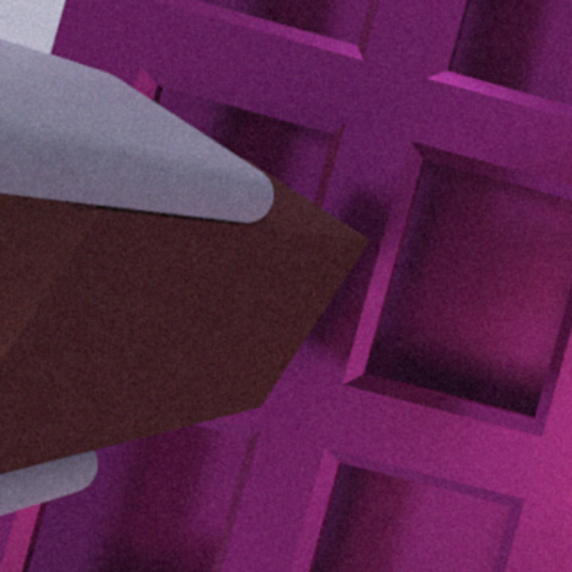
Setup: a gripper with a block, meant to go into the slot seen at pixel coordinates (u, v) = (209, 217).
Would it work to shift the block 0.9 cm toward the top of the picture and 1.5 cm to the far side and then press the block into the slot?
No. Swing the block's back end 2° to the near side, pivoting on its leading end. Twist it 18° counterclockwise, as seen from its back end. Then make that move, and guide it straight in.
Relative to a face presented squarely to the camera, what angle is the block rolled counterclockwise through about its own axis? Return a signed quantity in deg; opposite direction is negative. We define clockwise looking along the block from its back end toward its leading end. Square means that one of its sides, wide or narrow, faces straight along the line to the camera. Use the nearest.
-33
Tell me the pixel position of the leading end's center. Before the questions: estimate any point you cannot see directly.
[259, 284]
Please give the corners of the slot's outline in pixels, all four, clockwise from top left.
[150, 83], [328, 132], [267, 351], [89, 304]
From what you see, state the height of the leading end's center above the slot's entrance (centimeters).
1.1 cm
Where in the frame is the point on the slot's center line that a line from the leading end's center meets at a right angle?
[140, 209]
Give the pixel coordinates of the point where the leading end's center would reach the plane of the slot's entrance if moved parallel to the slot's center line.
[314, 283]
